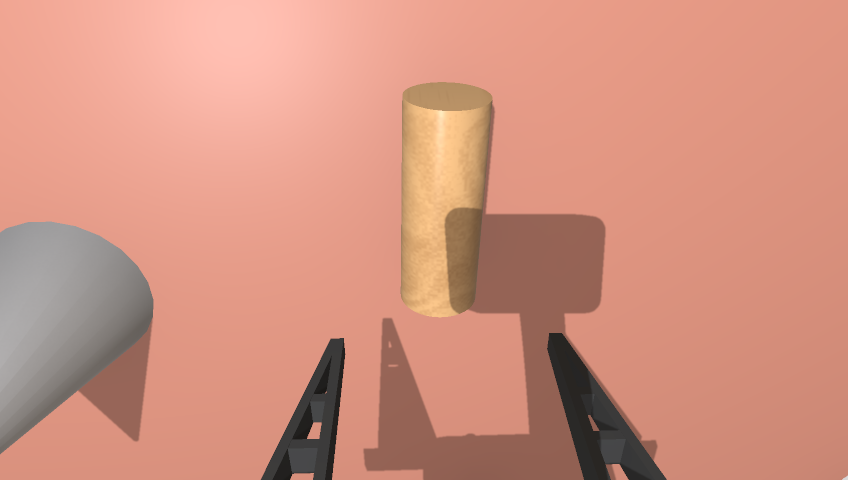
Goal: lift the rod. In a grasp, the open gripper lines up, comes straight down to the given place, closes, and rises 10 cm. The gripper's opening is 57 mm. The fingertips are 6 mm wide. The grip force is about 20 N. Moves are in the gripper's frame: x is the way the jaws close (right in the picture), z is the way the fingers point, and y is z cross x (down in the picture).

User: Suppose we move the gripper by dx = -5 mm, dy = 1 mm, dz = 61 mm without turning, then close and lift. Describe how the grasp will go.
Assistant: It's held firmly, and lifts cleanly.
